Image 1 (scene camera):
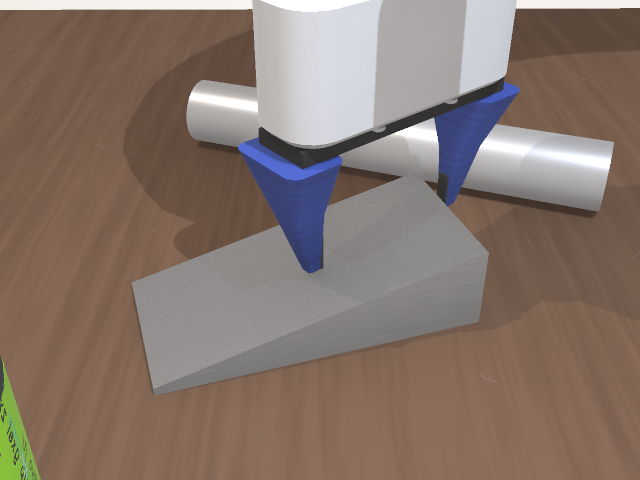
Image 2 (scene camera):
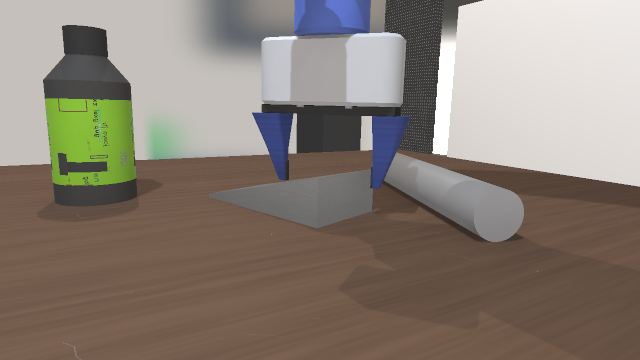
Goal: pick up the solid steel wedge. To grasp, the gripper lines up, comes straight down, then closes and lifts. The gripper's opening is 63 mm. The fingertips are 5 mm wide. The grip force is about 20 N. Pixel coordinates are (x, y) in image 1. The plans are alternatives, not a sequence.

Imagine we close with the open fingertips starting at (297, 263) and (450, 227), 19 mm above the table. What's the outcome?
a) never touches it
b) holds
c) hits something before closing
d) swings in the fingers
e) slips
e

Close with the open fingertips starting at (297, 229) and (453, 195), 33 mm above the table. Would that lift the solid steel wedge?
No
